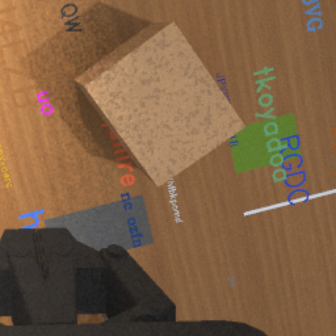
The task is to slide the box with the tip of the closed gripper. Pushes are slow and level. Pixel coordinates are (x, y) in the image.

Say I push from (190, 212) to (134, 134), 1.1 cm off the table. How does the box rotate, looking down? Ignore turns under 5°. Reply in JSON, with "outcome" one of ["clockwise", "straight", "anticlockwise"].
{"outcome": "clockwise"}
